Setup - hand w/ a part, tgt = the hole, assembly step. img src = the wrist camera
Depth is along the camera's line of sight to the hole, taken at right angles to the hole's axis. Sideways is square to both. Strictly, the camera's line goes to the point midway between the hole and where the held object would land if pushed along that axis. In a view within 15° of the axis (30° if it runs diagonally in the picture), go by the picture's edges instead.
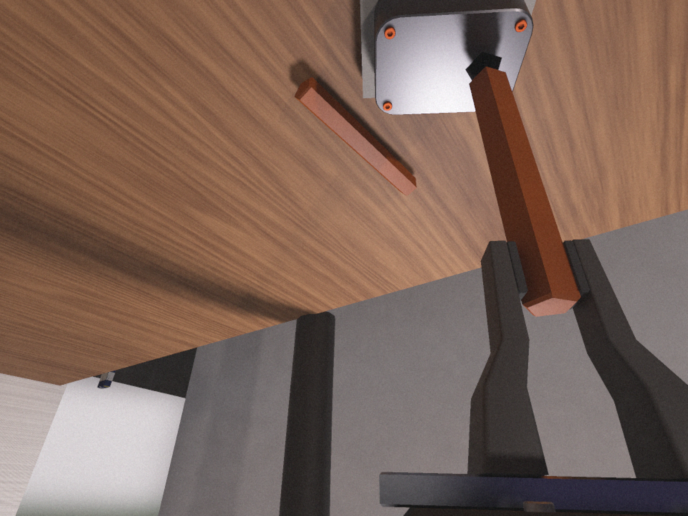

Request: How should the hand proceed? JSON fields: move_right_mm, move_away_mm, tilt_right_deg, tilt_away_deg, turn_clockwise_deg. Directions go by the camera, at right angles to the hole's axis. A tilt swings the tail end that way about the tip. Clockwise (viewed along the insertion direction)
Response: {"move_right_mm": 0.2, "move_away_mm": -0.1, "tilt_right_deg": 0, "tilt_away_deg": 0, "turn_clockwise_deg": 0}
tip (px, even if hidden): (487, 81)
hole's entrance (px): (483, 68)
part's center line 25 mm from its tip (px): (499, 123)
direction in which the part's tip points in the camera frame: [0.02, -0.85, 0.53]
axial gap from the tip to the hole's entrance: 8.2 mm
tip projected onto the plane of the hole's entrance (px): (483, 69)
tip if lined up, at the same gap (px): (487, 81)
